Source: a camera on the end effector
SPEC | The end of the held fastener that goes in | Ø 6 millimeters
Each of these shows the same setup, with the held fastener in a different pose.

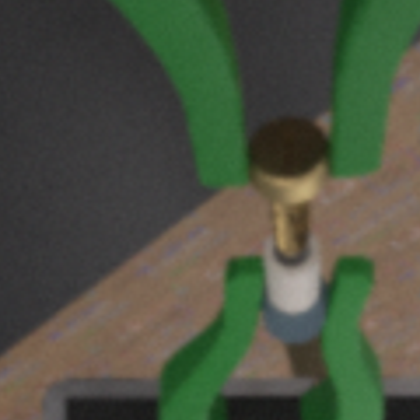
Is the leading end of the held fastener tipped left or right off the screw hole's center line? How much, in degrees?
0°
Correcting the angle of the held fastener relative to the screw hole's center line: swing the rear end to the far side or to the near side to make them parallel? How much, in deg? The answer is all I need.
0°
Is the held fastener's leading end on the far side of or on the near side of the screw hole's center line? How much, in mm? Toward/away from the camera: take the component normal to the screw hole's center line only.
0.0 mm
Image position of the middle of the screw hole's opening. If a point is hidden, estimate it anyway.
(291, 250)

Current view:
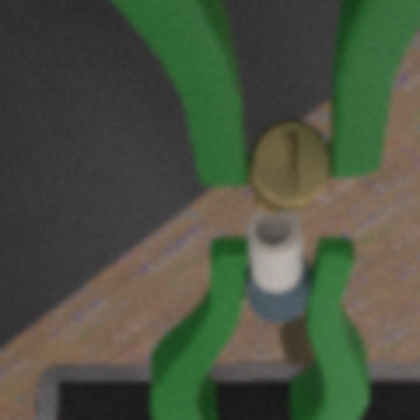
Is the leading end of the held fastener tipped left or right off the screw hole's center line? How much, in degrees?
8° left
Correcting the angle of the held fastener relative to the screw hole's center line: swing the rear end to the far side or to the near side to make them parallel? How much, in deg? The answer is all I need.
25° to the far side
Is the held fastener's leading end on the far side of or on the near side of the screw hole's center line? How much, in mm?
1.4 mm to the far side
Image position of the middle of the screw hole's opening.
(274, 229)

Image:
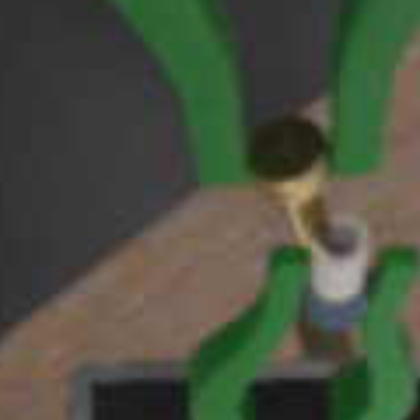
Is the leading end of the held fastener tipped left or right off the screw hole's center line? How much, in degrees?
10° right
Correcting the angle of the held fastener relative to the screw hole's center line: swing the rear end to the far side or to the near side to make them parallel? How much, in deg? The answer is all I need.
2° to the far side
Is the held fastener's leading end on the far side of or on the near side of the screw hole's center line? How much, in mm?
0.0 mm
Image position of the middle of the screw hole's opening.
(339, 239)
